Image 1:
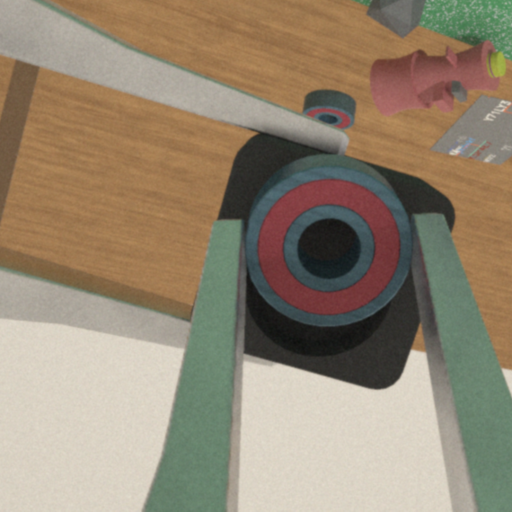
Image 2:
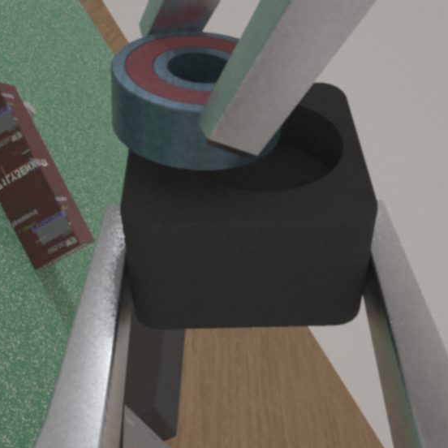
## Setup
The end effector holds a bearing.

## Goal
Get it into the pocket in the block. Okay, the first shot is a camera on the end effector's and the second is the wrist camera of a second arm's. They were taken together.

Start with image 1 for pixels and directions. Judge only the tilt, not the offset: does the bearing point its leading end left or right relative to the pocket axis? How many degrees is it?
0 degrees

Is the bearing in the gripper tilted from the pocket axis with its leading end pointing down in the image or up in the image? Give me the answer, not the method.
up

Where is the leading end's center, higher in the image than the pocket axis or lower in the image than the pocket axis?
higher

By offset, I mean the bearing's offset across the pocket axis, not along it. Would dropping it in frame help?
Yes

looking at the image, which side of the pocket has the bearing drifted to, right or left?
right

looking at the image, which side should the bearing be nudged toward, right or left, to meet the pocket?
left
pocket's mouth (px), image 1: [319, 285]
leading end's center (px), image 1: [326, 232]
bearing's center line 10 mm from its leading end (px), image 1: [328, 246]
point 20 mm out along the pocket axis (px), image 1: [321, 310]
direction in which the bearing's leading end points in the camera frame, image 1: [-0.02, -0.31, 0.95]
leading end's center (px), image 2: [196, 122]
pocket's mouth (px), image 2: [262, 141]
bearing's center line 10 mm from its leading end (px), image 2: [200, 77]
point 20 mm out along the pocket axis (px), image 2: [264, 54]
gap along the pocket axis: 6.9 mm
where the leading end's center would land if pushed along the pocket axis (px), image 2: [197, 150]
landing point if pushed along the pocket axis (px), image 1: [325, 226]

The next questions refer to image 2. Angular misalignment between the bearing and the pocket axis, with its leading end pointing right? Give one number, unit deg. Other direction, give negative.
-6

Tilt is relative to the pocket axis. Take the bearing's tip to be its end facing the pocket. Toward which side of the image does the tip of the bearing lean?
Left
